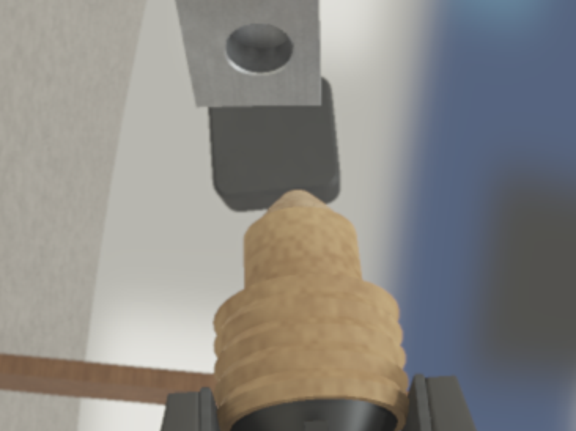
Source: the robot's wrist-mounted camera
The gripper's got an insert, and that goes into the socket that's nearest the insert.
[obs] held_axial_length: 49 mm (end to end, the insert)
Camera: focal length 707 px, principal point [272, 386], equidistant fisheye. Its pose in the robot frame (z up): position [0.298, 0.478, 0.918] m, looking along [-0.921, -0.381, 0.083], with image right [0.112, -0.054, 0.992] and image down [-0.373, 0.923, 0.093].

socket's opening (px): [259, 50]
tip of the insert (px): [296, 200]
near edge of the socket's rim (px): [259, 25]
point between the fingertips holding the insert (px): [312, 403]
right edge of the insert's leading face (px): [312, 200]
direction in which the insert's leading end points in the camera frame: [-0.04, -0.92, 0.39]
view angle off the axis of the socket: 40.5 degrees
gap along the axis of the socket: 38 mm
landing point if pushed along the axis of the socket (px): [299, 50]
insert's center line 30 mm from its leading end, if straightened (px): [292, 368]
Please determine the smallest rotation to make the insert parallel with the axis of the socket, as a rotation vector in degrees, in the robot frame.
[-5, 0, 1]
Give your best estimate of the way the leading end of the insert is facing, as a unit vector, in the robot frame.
[-0.02, -1.00, -0.10]
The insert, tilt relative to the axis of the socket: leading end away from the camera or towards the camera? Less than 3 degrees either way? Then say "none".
none
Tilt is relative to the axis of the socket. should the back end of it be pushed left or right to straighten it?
left
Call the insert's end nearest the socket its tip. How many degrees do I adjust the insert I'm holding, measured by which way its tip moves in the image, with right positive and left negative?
4.6°
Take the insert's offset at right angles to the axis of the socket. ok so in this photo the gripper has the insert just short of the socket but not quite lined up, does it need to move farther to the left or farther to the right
farther to the left
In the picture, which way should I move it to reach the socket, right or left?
left
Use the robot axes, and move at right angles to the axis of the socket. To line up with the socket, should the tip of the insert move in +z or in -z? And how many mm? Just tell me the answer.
-z, 8 mm
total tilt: 4.7 degrees
